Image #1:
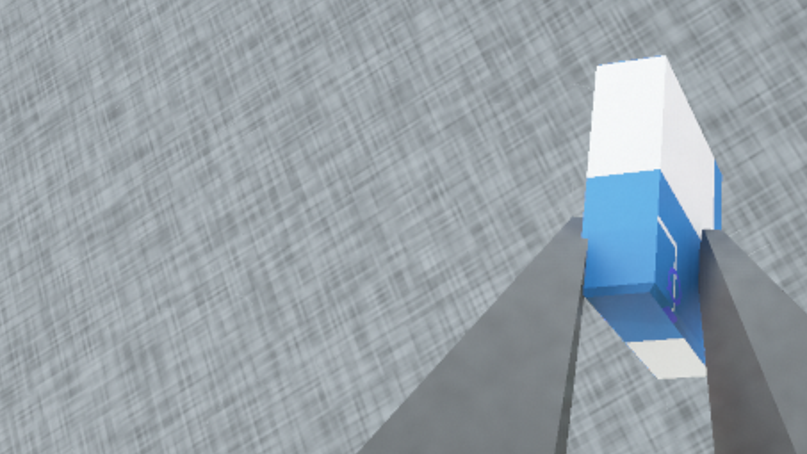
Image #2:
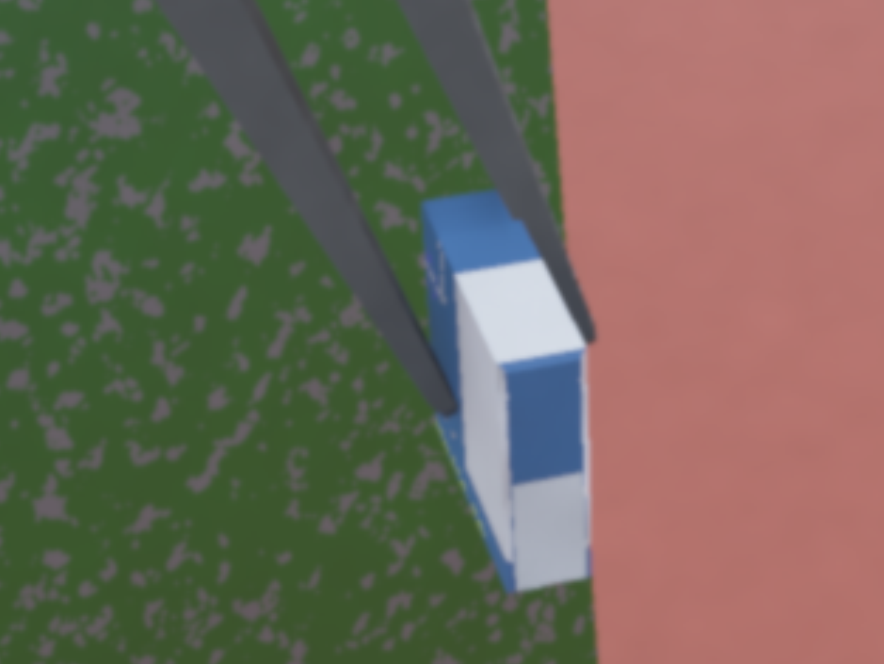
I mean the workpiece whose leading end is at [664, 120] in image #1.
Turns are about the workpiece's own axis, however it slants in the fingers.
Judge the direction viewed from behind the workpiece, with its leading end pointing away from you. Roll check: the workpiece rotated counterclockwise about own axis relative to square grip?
yes
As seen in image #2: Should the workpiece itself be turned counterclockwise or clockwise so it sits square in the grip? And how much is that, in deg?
counterclockwise, 22°
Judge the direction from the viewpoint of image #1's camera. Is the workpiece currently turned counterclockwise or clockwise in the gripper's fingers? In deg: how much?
counterclockwise, 22°
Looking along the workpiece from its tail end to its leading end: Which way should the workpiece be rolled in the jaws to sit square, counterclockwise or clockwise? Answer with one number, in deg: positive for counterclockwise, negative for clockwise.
-22
